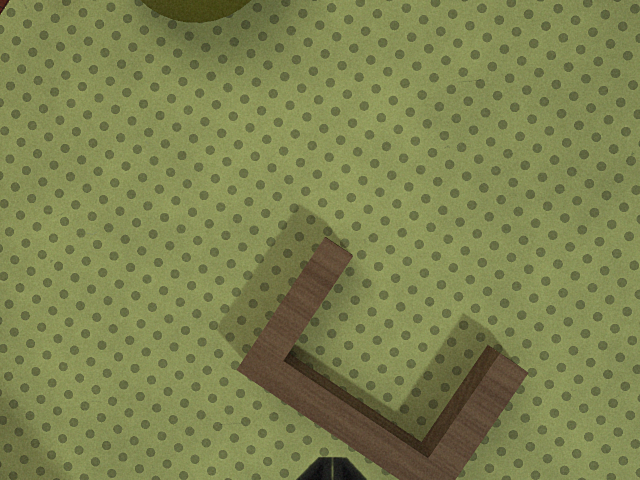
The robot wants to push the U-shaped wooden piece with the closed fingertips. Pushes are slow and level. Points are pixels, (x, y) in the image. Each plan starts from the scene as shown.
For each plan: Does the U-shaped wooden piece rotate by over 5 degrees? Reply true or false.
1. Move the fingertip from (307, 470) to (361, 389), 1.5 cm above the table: false
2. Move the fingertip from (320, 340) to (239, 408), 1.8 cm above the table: true
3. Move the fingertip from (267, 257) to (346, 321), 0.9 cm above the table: true
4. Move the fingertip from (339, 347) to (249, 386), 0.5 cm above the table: true
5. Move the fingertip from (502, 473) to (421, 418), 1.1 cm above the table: false
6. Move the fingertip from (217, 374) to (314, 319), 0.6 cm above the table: true
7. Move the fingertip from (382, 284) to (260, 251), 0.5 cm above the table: true
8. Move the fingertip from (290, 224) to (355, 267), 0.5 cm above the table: true
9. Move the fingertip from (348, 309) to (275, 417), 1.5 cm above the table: true
